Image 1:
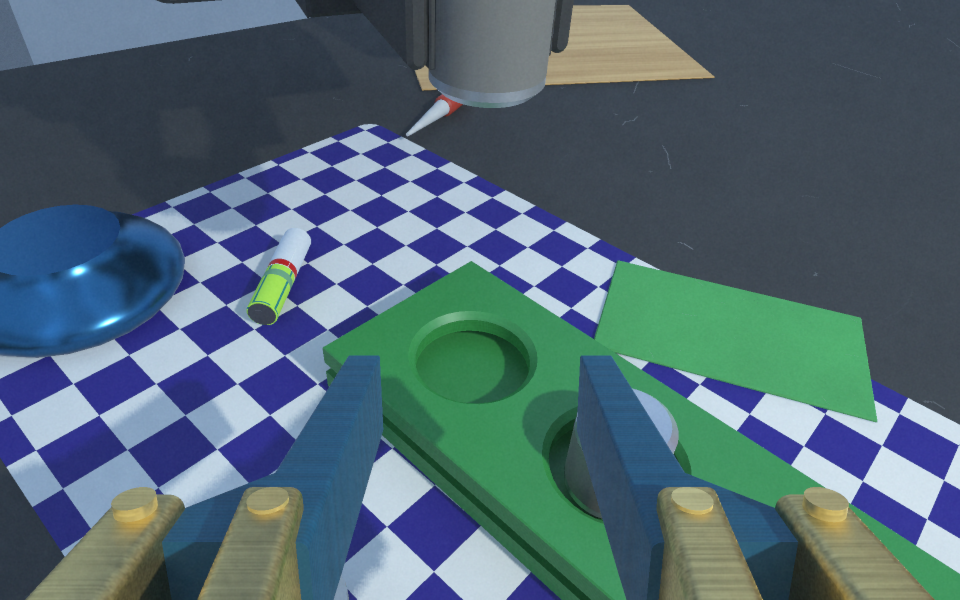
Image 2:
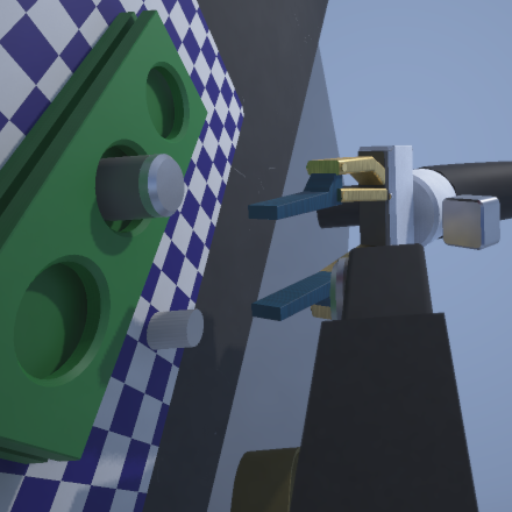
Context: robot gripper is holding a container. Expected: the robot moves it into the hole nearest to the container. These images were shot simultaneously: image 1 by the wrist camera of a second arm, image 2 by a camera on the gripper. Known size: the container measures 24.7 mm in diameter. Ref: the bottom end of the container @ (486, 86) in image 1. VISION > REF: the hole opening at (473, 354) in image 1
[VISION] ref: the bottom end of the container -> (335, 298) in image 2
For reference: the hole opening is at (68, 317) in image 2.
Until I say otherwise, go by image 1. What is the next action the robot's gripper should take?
It's lined up and straight, so slide it straight in.
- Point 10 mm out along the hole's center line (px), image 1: (474, 329)
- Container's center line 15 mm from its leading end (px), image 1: (490, 13)
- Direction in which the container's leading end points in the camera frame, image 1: [-0.05, 0.75, 0.66]
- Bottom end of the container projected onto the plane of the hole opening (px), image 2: (73, 318)
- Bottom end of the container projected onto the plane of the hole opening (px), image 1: (470, 358)
